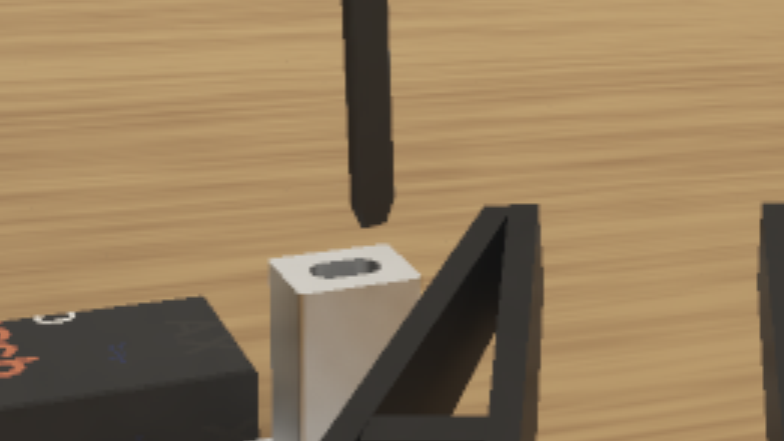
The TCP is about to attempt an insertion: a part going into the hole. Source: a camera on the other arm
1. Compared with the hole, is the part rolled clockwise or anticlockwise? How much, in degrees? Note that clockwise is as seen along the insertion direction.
Unclear from this view: probably between 9.0° clockwise and 20.0° anticlockwise. A closer look or another angle would help.
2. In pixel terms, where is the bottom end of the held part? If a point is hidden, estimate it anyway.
(373, 224)
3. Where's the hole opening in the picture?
(345, 268)
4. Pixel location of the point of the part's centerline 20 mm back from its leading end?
(369, 110)
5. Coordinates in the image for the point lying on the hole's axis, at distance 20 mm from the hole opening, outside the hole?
(345, 156)
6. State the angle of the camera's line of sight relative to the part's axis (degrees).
68.2
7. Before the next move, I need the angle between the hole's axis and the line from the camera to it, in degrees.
67.6
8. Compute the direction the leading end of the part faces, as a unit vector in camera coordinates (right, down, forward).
[-0.03, 0.91, 0.42]
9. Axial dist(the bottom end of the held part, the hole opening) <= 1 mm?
no
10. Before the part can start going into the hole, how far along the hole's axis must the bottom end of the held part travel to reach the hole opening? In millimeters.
9 mm
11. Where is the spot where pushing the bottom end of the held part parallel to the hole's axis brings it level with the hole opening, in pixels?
(373, 271)
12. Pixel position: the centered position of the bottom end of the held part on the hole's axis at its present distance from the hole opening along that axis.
(345, 221)
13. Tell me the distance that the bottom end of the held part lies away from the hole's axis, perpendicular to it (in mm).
5
